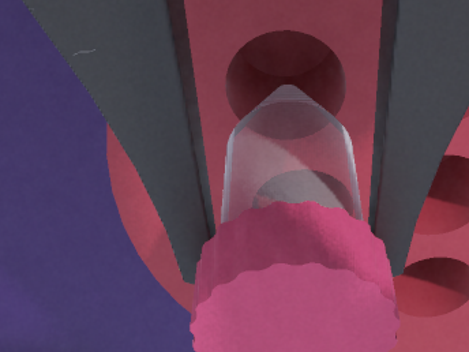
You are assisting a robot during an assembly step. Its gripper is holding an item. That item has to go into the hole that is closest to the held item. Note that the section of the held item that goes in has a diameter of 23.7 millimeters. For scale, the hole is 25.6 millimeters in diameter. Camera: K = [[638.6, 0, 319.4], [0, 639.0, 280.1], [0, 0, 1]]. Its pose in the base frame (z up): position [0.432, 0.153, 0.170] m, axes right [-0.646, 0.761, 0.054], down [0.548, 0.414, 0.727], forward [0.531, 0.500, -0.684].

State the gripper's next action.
It's lined up and straight, so slide it straight in.

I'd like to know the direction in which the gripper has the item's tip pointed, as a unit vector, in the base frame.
[0.00, 0.00, -1.00]

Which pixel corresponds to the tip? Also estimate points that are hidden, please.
[287, 97]

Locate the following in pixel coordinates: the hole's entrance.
[286, 88]

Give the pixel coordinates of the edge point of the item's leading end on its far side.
[288, 109]

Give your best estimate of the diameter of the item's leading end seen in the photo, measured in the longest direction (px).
28 px

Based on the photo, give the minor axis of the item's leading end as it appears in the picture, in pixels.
25 px

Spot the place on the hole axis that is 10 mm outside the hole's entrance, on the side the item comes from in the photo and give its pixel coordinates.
[287, 114]

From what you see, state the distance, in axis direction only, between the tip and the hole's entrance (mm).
2 mm

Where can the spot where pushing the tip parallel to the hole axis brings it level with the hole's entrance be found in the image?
[287, 91]

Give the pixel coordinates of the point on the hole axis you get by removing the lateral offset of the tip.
[286, 94]
